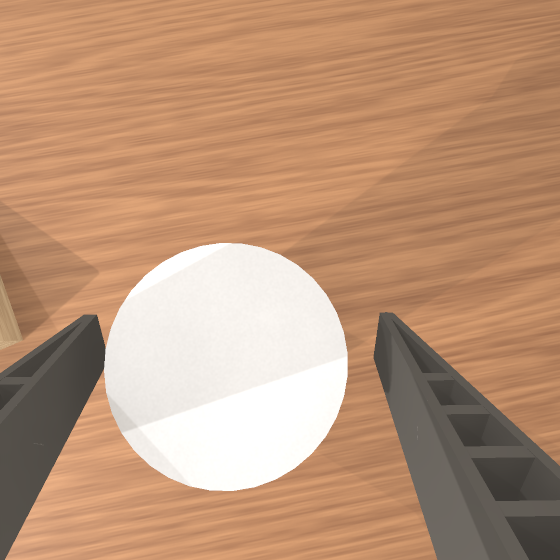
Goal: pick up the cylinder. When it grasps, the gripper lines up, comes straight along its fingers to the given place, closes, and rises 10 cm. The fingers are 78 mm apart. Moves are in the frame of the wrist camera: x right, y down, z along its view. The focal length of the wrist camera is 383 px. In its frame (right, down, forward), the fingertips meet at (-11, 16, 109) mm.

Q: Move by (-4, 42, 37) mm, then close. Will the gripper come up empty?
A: Yes.

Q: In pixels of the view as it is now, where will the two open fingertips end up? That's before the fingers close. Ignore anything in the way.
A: (138, 433) and (342, 430)
